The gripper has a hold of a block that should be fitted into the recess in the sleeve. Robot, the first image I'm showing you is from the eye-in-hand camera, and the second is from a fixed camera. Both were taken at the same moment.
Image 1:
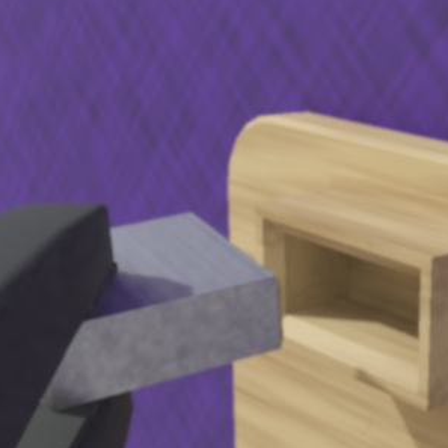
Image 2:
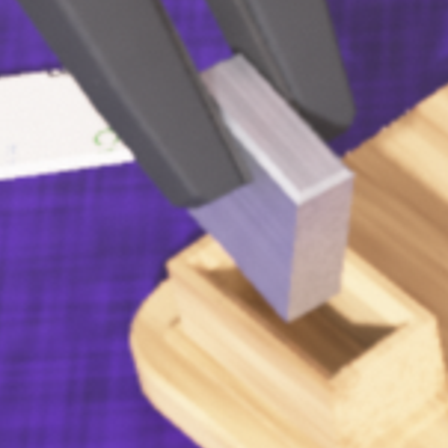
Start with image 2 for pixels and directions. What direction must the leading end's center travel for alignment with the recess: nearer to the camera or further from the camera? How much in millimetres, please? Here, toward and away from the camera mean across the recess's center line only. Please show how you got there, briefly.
Image 2: leading end at (259, 250), recess at (299, 289)
Image 1: leading end at (239, 275), recess at (335, 300)
Let g be the gap along the axis, d the offset away from image 2's camera, and s the offset to the right in image 2
s ≈ -4.0 mm
In image 2 it looks 6.0 mm out along the axis: 0.68 g + 0.73 d = 6.0
In image 1 it looks 9.9 mm out along the axis: 0.8 g - 0.36 d + 0.48 s = 9.9
Solving: g = 13.0 mm, d = -3.9 mm
Final answer: 3.9 mm further
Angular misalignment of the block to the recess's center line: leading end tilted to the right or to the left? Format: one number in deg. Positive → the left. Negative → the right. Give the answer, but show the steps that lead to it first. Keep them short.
Leading end at (259, 250)
20 mm back along its center line: (267, 152)
If it were straight, that would be at (235, 142)
The difference has a component of 28.7 px to the right
At about 8.03 px/mm, that's 28.7 / 8.03 = 3.6 mm
Its rear end leans asin(3.6 / 20) = 10° that way, so its leading end points to the left
Final answer: 10
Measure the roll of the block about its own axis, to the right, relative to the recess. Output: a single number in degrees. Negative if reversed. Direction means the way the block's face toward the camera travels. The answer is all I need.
-4
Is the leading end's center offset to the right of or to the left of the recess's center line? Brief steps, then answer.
Leading end at (259, 250), recess at (299, 289)
Gap along the axis ≈ 13.1 mm
Pushed straight in, it lands at (274, 317)
Its miss has a component of 30.4 px to the left
Scale that way ≈ 7.61 px/mm
Offset = 30.4 / 7.61 = 4.0 mm
Final answer: left
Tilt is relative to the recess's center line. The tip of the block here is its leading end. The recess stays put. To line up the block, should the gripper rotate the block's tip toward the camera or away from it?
Rotate the tip 7° toward the camera.
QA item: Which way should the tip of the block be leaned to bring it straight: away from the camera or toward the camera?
The tip should be leaned 7° toward the camera.
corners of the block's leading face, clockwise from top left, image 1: (200, 219), (279, 278), (283, 337), (205, 272)
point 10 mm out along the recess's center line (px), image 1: (269, 317)
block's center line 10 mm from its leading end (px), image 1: (155, 295)
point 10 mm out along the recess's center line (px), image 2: (288, 238)
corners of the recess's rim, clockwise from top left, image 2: (205, 262), (269, 217), (395, 318), (330, 365)
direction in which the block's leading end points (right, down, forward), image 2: [-0.13, 0.56, 0.82]
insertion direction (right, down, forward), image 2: [0.08, 0.63, 0.78]
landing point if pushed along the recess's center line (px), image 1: (329, 256)
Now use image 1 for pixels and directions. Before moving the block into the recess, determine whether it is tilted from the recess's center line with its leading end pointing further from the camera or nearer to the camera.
nearer
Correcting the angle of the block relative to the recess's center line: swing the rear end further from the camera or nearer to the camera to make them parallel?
nearer
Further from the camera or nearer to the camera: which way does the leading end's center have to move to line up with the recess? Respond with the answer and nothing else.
further
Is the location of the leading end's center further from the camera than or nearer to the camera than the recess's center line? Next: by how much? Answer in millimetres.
0.8 mm nearer
